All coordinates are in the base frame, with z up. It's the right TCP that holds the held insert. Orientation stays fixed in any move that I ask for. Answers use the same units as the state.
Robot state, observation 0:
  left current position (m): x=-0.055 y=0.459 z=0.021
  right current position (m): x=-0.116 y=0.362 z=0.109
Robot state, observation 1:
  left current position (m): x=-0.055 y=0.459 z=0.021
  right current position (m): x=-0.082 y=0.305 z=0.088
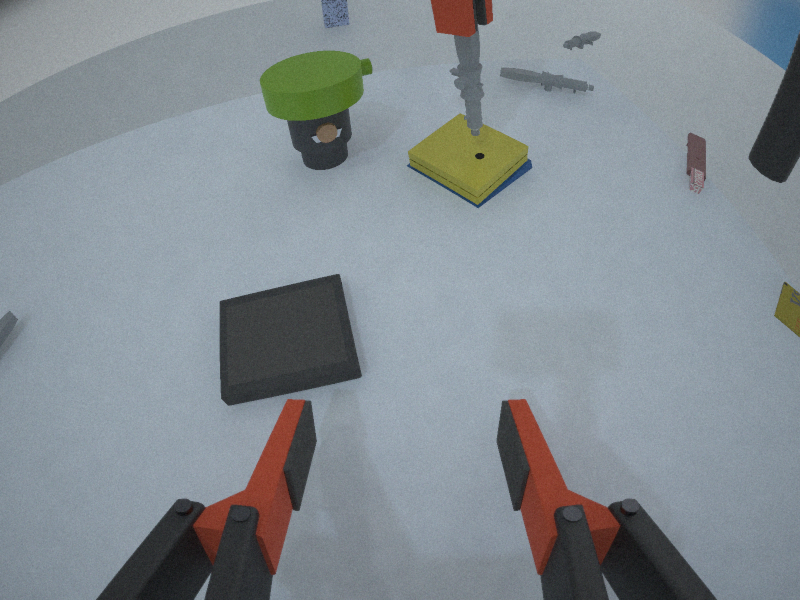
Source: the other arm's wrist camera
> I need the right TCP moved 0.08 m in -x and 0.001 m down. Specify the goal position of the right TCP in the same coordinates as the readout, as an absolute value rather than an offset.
x=-0.162 y=0.305 z=0.087
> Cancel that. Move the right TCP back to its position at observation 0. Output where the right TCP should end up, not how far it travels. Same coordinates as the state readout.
x=-0.116 y=0.362 z=0.109
